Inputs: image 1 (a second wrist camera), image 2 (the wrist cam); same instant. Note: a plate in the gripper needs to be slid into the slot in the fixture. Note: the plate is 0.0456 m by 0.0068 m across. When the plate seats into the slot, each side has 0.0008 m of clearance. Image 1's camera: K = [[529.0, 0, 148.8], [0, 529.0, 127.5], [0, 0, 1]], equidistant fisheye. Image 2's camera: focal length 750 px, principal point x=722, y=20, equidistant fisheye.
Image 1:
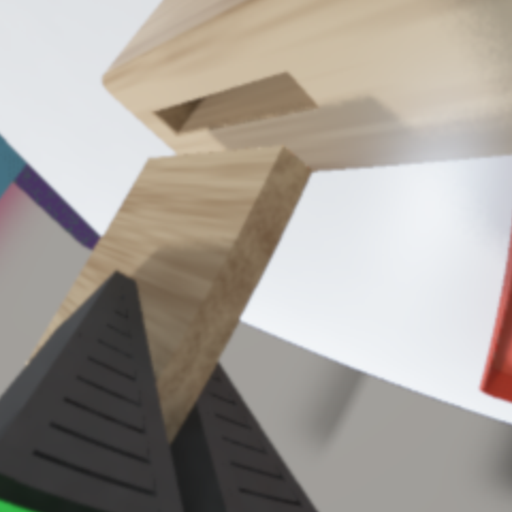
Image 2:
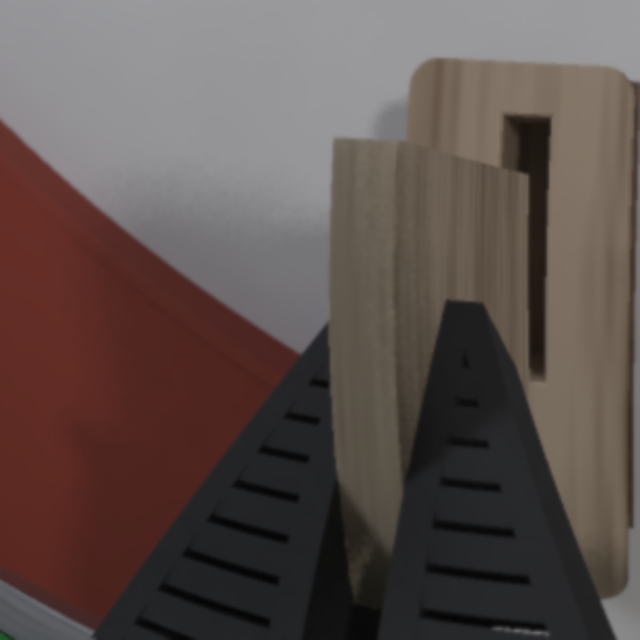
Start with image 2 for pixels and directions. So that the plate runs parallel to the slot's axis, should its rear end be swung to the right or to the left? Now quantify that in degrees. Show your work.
Leading end at x=507, y=318
50 mm back along its center line: x=378, y=384
If it were straight, that would be at x=425, y=421
The difference has a component of 46.1 px to the left
At about 10.27 px/mm, that's 46.1 / 10.27 = 4.5 mm
Its rear end leans asin(4.5 / 50) = 5° that way, so its leading end points to the right
=> 5 deg right

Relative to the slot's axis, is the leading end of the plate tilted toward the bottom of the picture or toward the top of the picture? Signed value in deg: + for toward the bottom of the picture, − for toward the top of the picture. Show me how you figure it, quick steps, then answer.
Leading end at x=507, y=318
50 mm back along its center line: x=378, y=384
If it were straight, that would be at x=425, y=421
The difference has a component of 31.1 px toward the top of the picture
At about 10.02 px/mm, that's 31.1 / 10.02 = 3.1 mm
Its rear end leans asin(3.1 / 50) = 4° that way, so its leading end points toward the bottom of the picture
=> +4

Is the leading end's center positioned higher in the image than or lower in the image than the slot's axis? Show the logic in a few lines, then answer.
Leading end at x=507, y=318, slot at x=522, y=251
Gap along the axis ≈ 13.9 mm
Pushed straight in, it lands at x=519, y=303
Its miss has a component of 51.6 px toward the bottom of the picture
Scale that way ≈ 5.63 px/mm
Offset = 51.6 / 5.63 = 9.2 mm
=> lower

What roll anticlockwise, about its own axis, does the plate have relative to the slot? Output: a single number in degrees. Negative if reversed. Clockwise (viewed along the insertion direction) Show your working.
Across its leading end, its midline runs from x=507, y=174 to x=511, y=455
Matched to the slot, that would run from x=511, y=174 to x=507, y=455
So it's rolled about 2° anticlockwise
=> +2
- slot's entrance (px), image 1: x=221, y=110
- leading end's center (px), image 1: x=215, y=162
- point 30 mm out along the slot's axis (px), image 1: x=142, y=232
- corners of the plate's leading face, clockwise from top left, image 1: x=148, y=156, x=283, y=144, x=314, y=170, x=172, y=173
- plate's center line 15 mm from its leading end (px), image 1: x=175, y=235
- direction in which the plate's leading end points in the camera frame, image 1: [0.49, -0.82, 0.30]
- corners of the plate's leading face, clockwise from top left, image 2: x=487, y=173, x=528, y=174, x=532, y=457, x=490, y=454
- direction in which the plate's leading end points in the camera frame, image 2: [-0.04, 0.25, 0.97]
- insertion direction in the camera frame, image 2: [-0.13, 0.19, 0.97]
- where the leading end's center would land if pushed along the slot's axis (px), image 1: x=250, y=104

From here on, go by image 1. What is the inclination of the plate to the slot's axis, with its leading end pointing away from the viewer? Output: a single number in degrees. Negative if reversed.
-5

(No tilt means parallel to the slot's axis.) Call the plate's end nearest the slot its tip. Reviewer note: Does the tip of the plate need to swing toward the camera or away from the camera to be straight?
The tip needs to swing 5° away from the camera.
